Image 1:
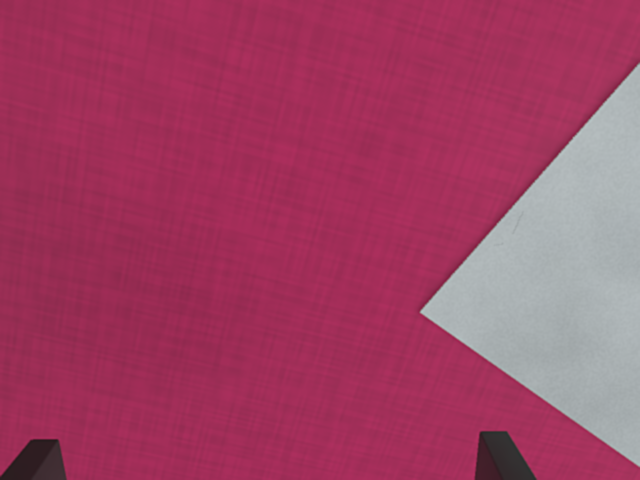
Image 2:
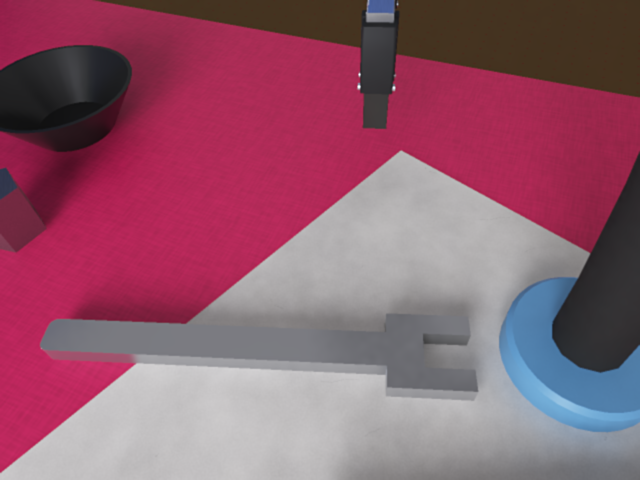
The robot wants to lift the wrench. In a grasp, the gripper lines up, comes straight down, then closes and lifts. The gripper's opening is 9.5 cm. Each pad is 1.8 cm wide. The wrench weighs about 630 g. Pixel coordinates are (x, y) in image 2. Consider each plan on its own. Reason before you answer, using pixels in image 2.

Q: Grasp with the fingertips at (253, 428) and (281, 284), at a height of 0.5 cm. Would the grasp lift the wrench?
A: Way in: clear.
The fingers overlap it by 0.8 cm from their tips.
Width at the pads: 2.1 cm
Once gripped, the pads press on it head-on.
Weight: about 630 g
Center of mass: (272, 348), 0.3 cm horizontally from the middle of where it's gripped
The pads can hold that.
Answer: Yes

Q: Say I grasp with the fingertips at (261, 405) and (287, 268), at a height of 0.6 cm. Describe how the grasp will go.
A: Way in: clear.
The fingers overlap it by 0.6 cm from their tips.
Width at the pads: 2.1 cm
Once gripped, the pads press on it head-on.
Weight: about 630 g
Center of mass: (272, 348), 0.1 cm horizontally from the middle of where it's gripped
The pads can hold that.
Answer: It's held firmly, and lifts cleanly.

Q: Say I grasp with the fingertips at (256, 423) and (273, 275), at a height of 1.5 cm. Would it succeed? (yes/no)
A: Way in: clear.
Between the pads: nothing. They close 0.3 cm short of it.
Answer: no

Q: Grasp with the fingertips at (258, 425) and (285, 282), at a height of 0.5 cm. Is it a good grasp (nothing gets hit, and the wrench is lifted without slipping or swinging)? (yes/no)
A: Way in: clear.
The fingers overlap it by 0.8 cm from their tips.
Width at the pads: 2.1 cm
Once gripped, the pads press on it head-on.
Weight: about 630 g
Center of mass: (272, 348), 0.1 cm horizontally from the middle of where it's gripped
The pads can hold that.
Answer: yes

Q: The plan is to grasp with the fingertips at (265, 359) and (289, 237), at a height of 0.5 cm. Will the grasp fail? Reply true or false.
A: Way in: a finger hits the wrench at (278, 354).
Answer: true
